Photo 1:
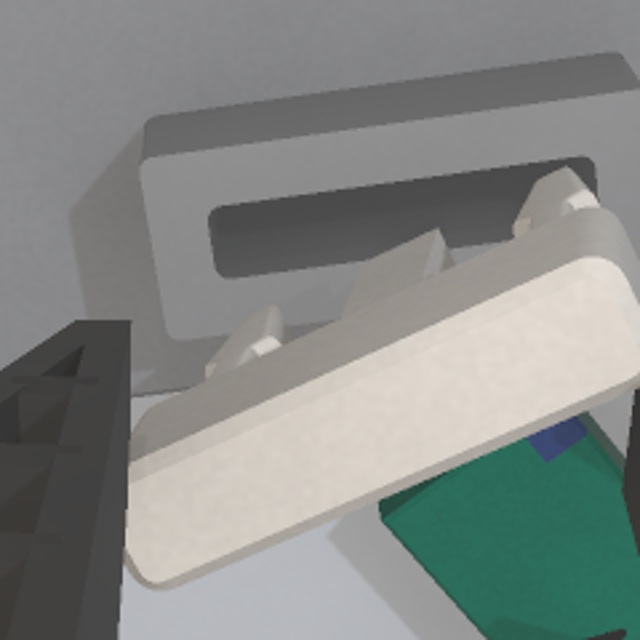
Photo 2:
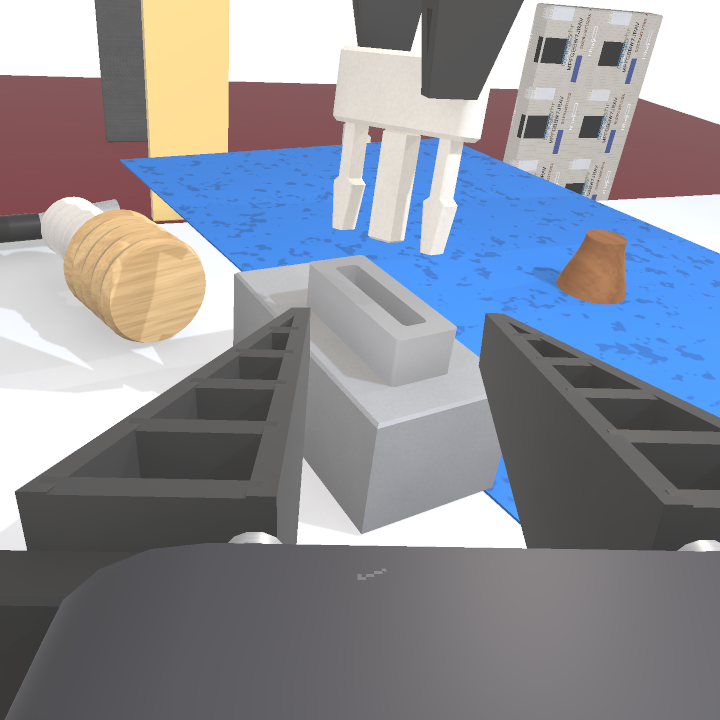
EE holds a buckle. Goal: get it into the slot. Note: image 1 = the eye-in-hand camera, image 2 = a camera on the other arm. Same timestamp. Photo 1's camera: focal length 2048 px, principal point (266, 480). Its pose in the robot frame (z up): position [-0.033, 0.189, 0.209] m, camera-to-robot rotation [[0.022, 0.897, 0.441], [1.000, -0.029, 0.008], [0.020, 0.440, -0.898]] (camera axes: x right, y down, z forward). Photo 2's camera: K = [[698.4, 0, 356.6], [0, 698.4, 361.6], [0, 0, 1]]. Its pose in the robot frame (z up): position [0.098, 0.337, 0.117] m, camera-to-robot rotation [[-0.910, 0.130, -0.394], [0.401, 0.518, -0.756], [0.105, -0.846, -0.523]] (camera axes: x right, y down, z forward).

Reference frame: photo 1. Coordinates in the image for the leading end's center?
(417, 275)
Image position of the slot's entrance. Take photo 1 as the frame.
(403, 218)
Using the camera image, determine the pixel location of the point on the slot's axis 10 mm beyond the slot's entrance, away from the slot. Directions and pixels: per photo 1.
(413, 258)
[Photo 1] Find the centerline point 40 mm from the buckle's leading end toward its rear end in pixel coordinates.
(365, 435)
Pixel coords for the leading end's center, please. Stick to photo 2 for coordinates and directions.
(385, 239)
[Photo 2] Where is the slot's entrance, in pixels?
(378, 293)
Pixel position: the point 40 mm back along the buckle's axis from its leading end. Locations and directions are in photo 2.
(414, 54)
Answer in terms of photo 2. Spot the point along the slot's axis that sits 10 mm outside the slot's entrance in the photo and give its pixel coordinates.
(383, 254)
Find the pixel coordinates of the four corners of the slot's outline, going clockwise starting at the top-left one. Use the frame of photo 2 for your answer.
(334, 267), (356, 264), (428, 321), (404, 326)
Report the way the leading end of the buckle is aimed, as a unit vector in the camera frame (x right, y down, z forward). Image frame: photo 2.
[-0.14, 0.93, 0.34]
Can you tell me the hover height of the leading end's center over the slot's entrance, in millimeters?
13.7 mm
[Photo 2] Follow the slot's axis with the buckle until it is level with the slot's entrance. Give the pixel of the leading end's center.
(378, 292)
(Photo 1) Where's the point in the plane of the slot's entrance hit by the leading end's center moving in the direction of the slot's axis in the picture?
(403, 218)
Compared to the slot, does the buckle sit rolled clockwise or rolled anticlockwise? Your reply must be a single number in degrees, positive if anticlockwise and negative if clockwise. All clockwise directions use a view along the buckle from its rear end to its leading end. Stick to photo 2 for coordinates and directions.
+20
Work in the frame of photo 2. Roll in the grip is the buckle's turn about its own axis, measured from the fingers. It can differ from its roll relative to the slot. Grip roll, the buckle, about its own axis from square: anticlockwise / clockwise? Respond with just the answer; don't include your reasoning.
Anticlockwise
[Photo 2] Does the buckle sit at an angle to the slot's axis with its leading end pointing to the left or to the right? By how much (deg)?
Left, 1°
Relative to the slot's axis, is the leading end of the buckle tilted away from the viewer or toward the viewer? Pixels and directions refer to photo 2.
Toward
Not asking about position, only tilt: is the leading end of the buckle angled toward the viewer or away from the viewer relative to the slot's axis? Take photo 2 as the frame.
Toward
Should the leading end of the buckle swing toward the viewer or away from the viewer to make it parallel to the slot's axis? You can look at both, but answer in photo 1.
Toward
